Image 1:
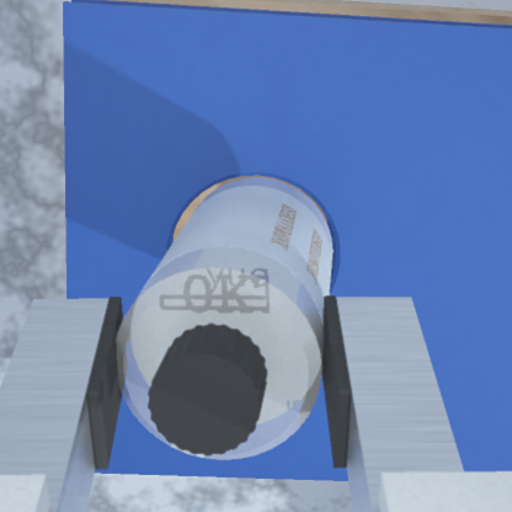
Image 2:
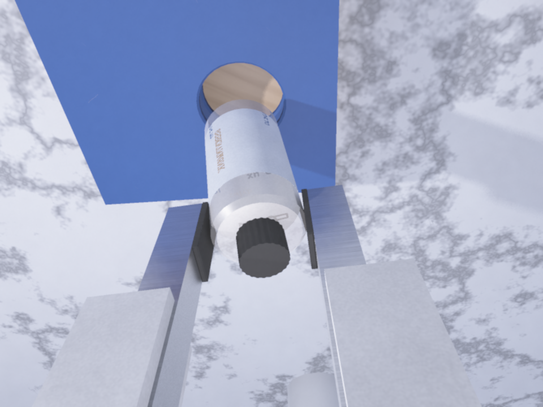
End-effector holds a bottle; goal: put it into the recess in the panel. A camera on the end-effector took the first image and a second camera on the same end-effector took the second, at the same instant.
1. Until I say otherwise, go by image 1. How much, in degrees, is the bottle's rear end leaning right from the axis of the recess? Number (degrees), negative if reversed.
-8.1

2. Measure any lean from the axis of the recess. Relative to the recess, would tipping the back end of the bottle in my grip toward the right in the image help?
Yes

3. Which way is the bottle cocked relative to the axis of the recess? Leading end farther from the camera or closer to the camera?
farther

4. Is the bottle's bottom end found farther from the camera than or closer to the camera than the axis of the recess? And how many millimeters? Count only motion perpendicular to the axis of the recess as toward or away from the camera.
closer, 6 mm

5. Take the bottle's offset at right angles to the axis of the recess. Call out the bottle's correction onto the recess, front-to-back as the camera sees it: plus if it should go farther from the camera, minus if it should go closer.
+6 mm
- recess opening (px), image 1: x=253, y=258
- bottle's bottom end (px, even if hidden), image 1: x=258, y=248
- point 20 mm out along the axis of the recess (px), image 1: x=257, y=285
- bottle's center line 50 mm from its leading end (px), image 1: x=231, y=327
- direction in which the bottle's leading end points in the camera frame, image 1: [0.11, -0.35, 0.93]
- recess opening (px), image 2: x=241, y=104
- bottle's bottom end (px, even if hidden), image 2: x=241, y=130
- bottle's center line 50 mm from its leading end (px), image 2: x=253, y=198
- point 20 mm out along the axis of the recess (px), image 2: x=239, y=126
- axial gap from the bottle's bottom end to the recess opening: 13 mm
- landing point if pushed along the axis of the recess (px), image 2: x=242, y=116
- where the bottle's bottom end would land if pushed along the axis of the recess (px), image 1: x=256, y=232

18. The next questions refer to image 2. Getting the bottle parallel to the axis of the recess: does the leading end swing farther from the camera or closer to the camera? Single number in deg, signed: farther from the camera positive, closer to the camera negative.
-1.5
